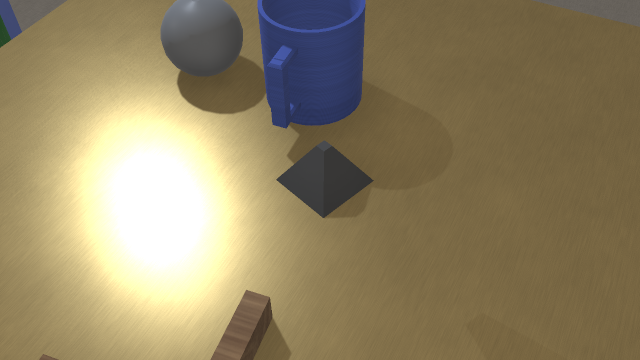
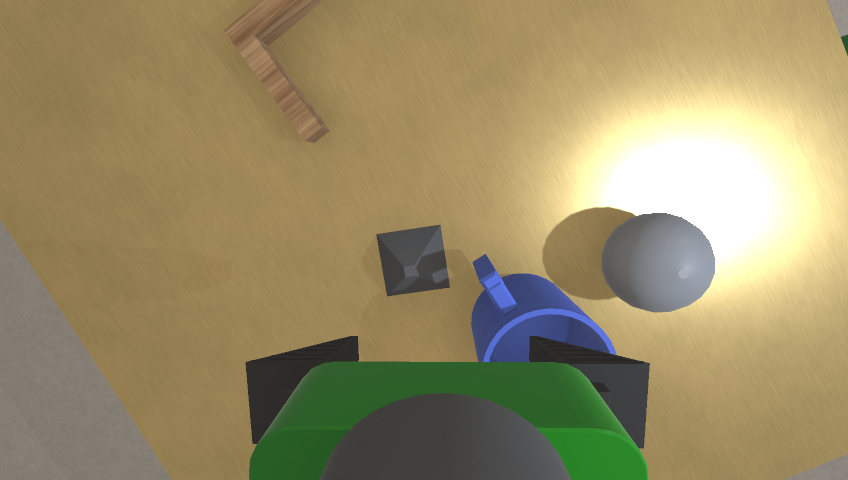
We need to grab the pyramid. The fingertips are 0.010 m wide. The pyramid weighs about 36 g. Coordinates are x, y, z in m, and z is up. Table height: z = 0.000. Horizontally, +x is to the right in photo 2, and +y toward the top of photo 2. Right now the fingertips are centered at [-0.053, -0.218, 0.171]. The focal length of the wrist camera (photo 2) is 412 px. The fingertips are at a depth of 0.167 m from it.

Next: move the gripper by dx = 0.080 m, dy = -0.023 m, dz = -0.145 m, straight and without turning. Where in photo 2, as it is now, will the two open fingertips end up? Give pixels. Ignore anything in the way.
[502, 300] and [595, 300]

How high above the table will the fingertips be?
0.026 m

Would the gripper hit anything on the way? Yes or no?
Yes
